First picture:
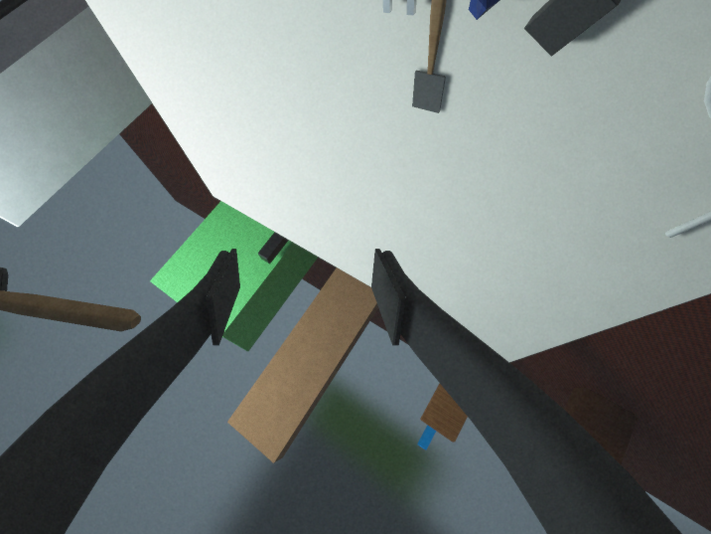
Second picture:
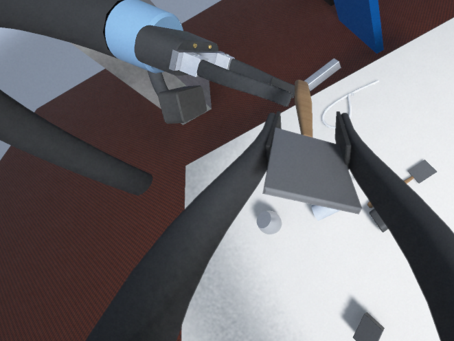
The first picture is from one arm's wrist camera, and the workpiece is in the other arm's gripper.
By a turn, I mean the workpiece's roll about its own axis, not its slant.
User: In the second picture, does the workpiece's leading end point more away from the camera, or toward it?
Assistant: Away

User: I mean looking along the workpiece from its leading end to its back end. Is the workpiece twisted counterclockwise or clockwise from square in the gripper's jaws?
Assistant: Counterclockwise
